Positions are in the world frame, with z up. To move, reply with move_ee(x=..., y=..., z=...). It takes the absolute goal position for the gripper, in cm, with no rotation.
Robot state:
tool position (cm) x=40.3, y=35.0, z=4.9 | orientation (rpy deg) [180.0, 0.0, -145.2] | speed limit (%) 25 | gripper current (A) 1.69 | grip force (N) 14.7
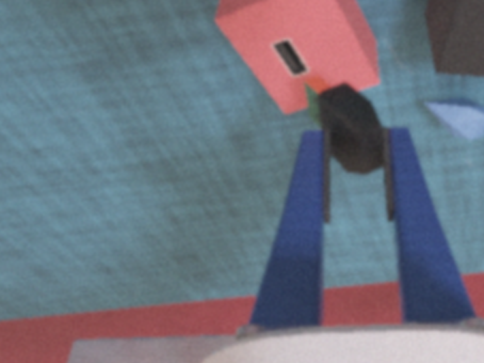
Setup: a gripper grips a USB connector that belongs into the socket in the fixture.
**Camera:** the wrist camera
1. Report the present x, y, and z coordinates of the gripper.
x=40.3, y=35.0, z=4.9
